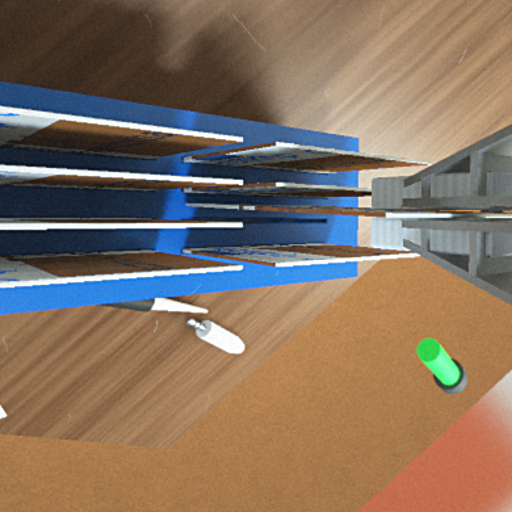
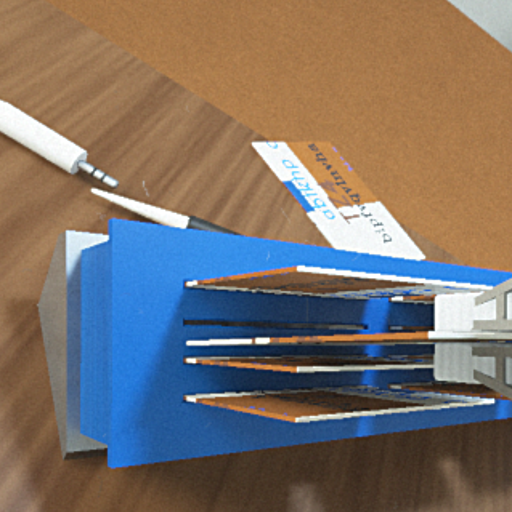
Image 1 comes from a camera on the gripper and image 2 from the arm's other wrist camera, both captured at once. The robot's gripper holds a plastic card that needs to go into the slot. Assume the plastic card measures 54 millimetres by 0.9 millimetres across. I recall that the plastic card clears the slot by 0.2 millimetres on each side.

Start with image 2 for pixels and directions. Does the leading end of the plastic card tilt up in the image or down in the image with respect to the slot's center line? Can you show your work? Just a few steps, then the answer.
Leading end at (289, 343)
50 mm back along its center line: (409, 340)
If it were straight, that would be at (409, 346)
The difference has a component of 6.2 px up in the image
At about 4.69 px/mm, that's 6.2 / 4.69 = 1.3 mm
Its back end leans asin(1.3 / 50) = 1° that way, so its leading end points down in the image
So: down
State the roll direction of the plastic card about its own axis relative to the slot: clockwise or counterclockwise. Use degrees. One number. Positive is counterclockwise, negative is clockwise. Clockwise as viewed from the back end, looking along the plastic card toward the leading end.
0
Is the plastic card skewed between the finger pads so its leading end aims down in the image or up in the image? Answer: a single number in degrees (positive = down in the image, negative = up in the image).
2
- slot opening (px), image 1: (262, 220)
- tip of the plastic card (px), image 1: (265, 206)
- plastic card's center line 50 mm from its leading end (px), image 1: (364, 210)
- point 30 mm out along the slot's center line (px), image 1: (315, 222)
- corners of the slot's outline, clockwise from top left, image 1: (185, 218), (324, 218), (324, 222), (185, 222)
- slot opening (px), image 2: (287, 325)
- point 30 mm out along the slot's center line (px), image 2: (352, 324)
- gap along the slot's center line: 1.3 mm
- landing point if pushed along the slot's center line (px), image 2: (286, 343)
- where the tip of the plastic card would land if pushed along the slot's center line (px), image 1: (263, 206)
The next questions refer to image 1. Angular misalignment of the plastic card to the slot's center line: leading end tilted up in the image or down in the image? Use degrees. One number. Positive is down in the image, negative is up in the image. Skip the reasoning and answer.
-2
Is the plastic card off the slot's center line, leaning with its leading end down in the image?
no
